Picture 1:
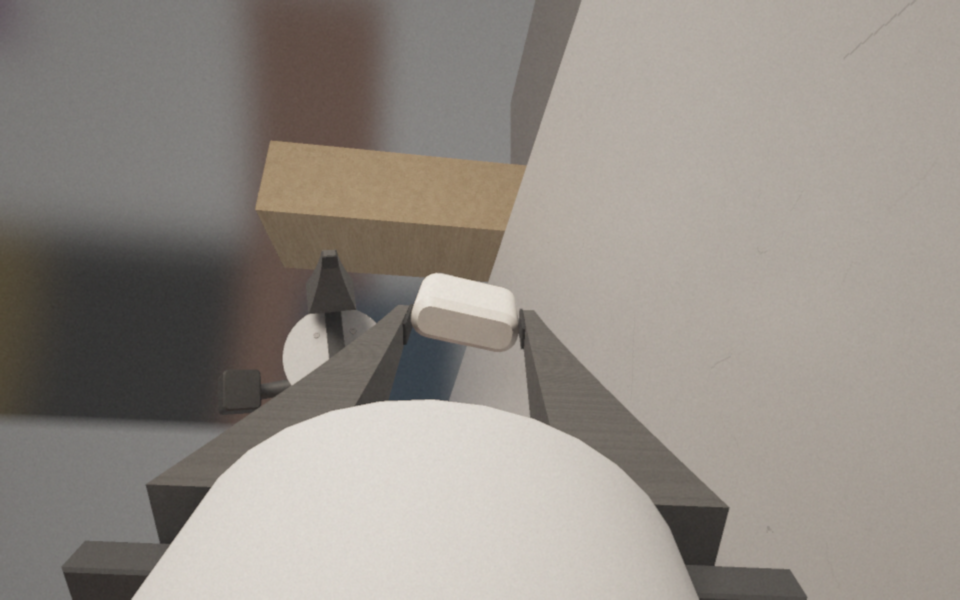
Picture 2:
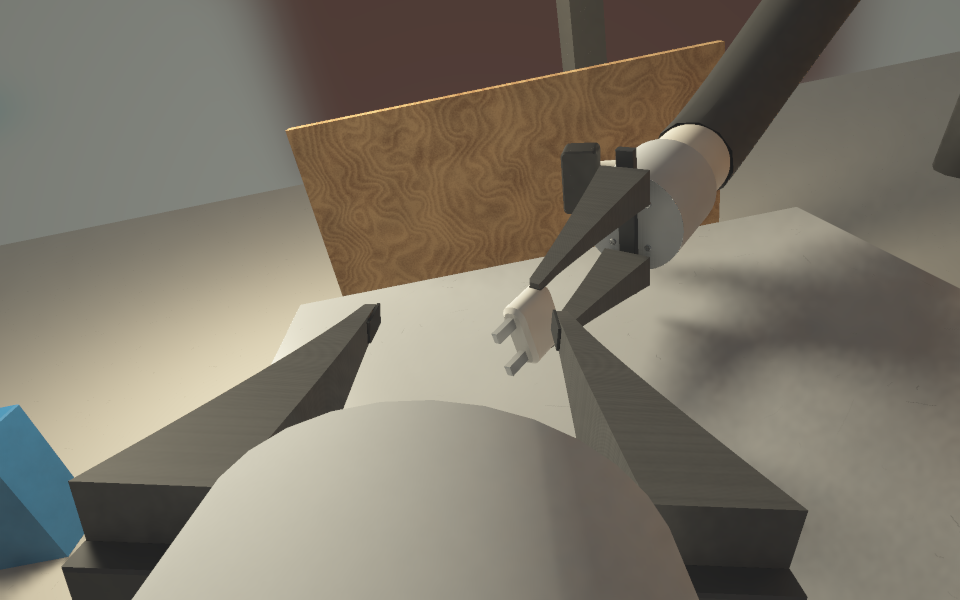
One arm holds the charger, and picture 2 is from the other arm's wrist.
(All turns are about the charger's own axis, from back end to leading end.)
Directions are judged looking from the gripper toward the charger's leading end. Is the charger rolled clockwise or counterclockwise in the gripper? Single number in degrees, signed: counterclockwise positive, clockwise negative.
-11
